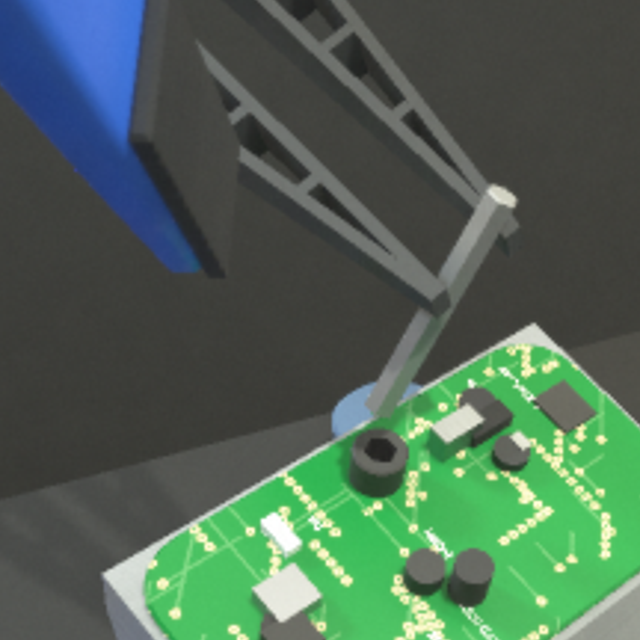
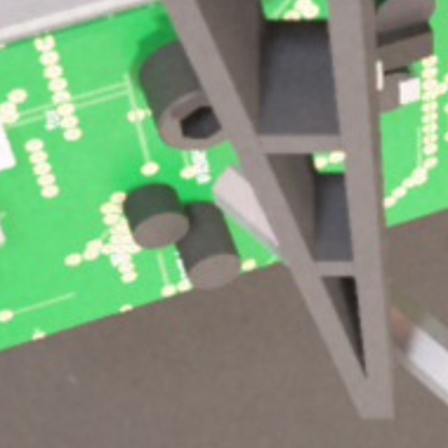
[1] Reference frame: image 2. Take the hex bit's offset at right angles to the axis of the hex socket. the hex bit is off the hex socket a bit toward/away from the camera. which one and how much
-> toward, 2 mm
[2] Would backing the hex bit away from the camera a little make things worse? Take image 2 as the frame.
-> No
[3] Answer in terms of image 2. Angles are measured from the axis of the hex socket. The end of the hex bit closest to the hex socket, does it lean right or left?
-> It leans left.
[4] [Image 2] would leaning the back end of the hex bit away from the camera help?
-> no
